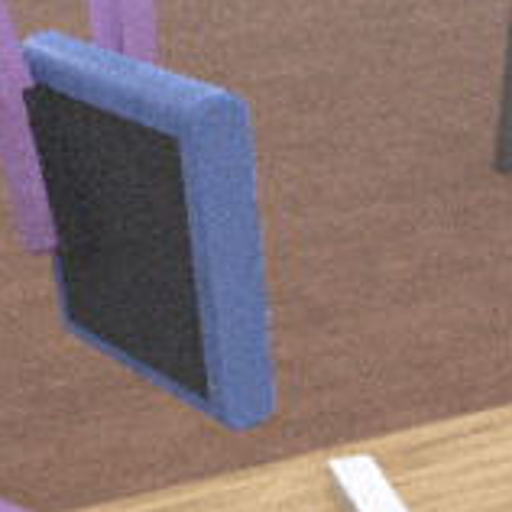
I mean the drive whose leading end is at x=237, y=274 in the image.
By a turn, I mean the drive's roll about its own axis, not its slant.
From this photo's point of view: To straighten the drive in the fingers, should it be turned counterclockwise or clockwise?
Clockwise

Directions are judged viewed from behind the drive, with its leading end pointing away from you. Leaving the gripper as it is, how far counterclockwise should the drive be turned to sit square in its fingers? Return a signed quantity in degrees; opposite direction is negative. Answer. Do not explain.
4

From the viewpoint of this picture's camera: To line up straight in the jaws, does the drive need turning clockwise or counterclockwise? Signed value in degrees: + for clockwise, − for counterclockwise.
4

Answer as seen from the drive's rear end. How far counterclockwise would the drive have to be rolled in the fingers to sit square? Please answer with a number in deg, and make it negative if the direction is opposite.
4
